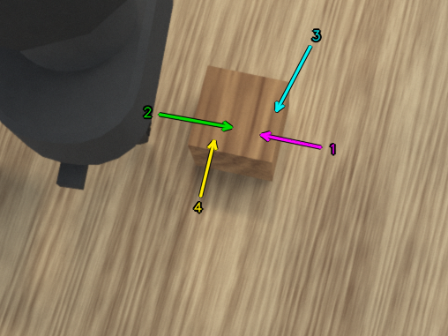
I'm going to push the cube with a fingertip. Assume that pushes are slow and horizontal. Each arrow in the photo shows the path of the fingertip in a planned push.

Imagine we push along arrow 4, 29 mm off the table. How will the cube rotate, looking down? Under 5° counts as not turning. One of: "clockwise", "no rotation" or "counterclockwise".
clockwise

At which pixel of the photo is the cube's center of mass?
[241, 125]

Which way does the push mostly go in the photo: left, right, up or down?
up

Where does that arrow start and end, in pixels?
From [200, 196] to [214, 141]
